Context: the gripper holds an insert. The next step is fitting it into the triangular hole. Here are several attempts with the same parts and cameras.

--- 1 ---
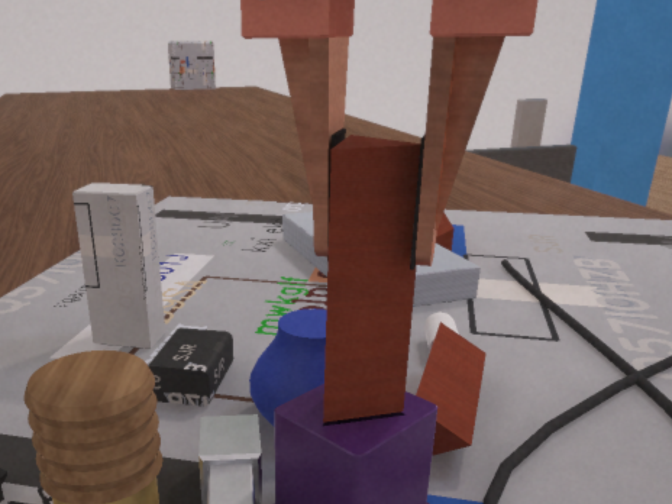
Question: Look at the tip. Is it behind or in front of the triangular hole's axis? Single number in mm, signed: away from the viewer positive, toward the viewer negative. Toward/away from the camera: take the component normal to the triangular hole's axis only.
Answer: -0.1
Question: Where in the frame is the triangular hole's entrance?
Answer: (356, 407)
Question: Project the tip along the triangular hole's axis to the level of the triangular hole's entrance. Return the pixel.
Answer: (355, 407)
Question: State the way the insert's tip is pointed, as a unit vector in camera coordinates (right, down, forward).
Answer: [0.01, 0.91, 0.42]

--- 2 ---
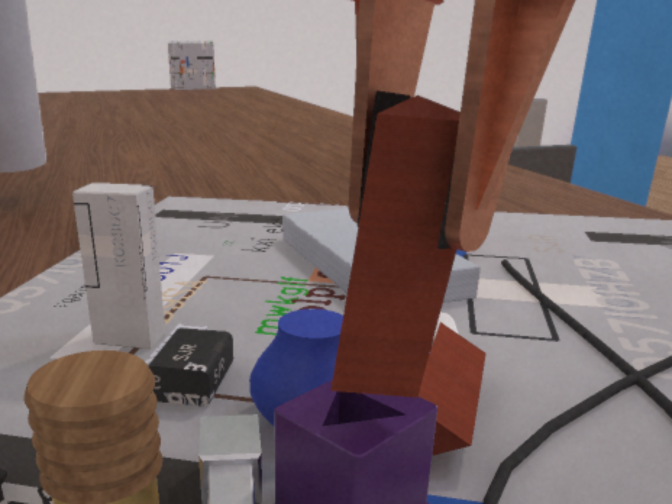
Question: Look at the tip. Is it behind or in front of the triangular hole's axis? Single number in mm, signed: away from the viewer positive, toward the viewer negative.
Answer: -1.8
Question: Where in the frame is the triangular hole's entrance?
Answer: (356, 407)
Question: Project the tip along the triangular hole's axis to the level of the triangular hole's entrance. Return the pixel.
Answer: (369, 412)
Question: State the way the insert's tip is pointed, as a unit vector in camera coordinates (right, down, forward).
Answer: [-0.08, 0.83, 0.55]

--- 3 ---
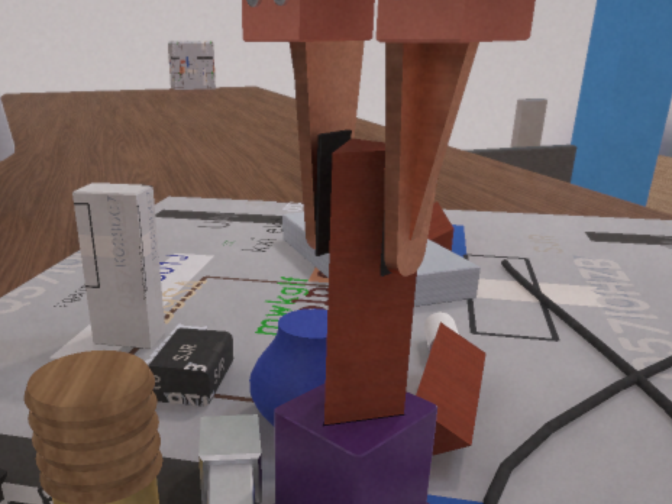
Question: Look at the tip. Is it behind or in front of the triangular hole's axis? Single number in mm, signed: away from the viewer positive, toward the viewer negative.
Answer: 0.0
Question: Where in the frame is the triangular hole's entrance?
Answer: (356, 407)
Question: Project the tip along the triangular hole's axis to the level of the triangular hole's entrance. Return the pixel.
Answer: (356, 407)
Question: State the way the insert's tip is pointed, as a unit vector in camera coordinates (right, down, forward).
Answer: [0.01, 0.91, 0.42]

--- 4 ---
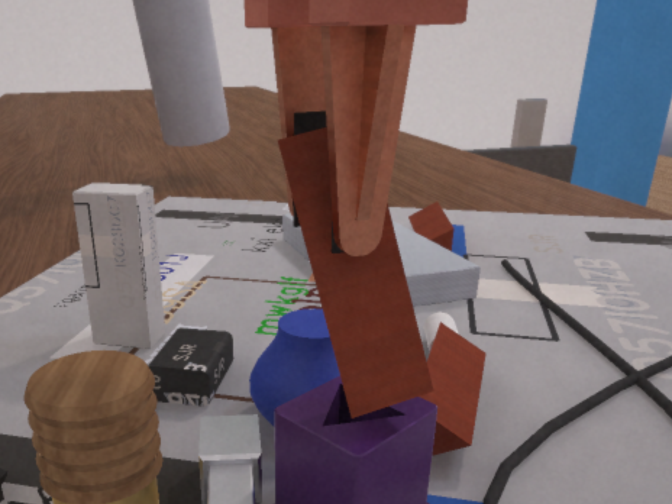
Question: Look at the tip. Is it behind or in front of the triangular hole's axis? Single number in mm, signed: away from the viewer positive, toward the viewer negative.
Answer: -5.1
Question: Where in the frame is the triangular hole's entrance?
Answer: (356, 407)
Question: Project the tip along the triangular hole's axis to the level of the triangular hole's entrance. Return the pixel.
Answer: (382, 420)
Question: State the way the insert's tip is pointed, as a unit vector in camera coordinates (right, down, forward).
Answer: [0.27, 0.95, 0.15]

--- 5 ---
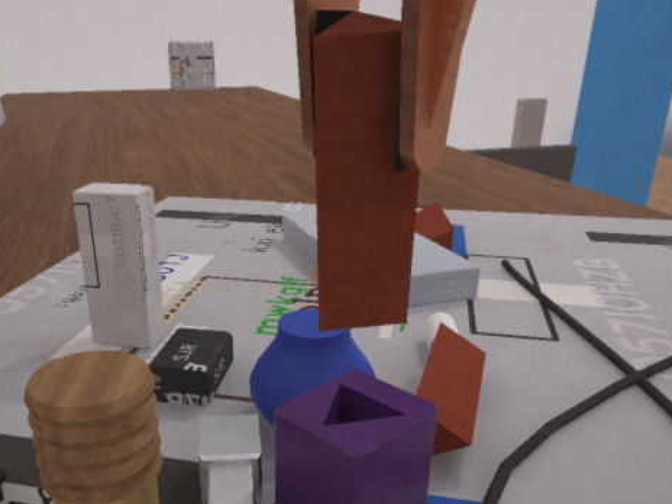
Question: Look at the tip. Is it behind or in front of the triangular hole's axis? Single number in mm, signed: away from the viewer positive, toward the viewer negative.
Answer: 2.7
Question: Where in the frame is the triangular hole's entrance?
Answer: (356, 407)
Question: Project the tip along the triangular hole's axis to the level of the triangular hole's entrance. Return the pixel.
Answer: (353, 401)
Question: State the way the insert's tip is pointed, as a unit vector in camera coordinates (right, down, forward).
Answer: [0.06, 0.79, 0.62]

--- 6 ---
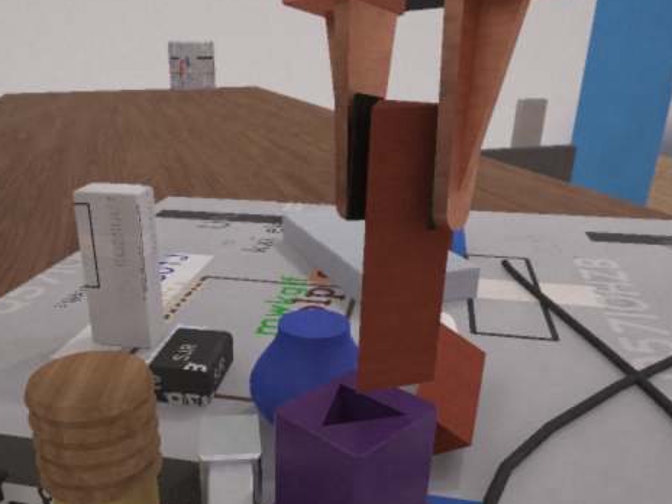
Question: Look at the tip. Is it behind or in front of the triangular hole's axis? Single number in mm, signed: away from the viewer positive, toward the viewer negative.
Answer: 2.1
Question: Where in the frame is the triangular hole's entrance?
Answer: (356, 407)
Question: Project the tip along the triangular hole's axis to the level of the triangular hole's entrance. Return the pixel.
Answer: (382, 405)
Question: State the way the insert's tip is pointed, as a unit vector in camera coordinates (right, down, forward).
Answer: [0.01, 0.91, 0.42]

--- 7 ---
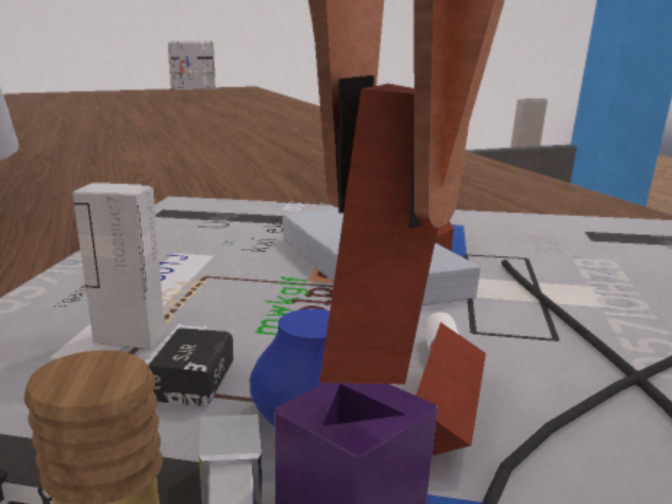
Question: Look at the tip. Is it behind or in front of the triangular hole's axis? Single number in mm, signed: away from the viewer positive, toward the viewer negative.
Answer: -2.7
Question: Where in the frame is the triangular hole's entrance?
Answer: (356, 407)
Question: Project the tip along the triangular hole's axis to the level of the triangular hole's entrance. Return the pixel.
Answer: (354, 412)
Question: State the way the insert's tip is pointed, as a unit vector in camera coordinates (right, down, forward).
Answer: [-0.09, 0.89, 0.44]

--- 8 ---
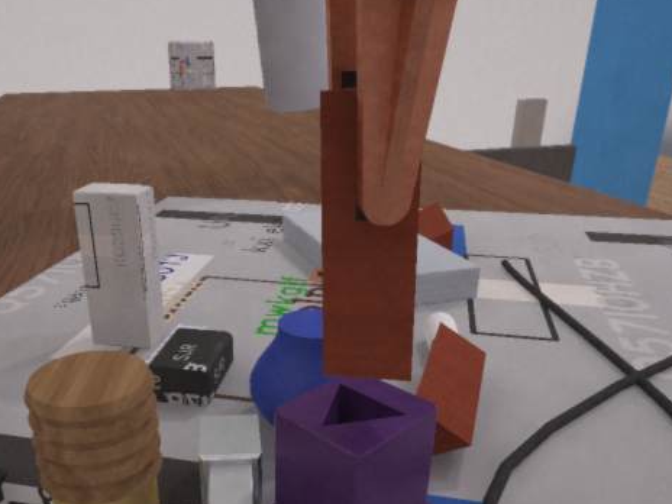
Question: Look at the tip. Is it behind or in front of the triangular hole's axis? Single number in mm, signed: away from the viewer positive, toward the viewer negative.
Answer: -0.1
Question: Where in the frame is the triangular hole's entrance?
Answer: (356, 407)
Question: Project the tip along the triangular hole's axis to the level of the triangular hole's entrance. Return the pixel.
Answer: (366, 408)
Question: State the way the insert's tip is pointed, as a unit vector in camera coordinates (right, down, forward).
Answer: [0.04, 0.92, 0.38]
